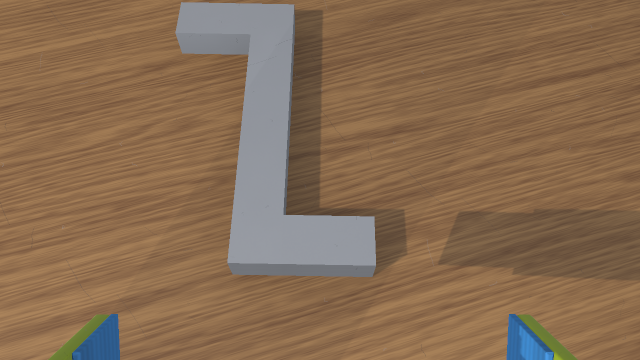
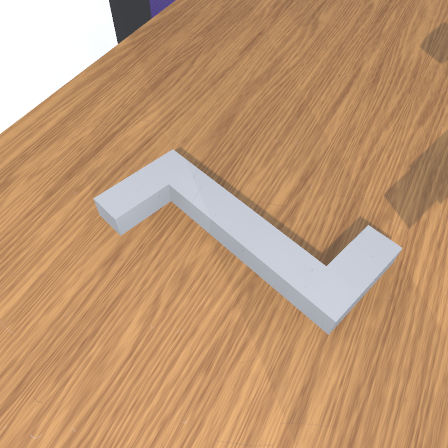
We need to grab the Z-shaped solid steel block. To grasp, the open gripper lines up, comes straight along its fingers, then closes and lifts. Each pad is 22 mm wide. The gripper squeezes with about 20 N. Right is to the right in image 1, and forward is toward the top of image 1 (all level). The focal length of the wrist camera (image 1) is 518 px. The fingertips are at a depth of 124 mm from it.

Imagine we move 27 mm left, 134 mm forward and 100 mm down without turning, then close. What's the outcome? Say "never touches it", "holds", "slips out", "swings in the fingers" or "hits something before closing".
holds
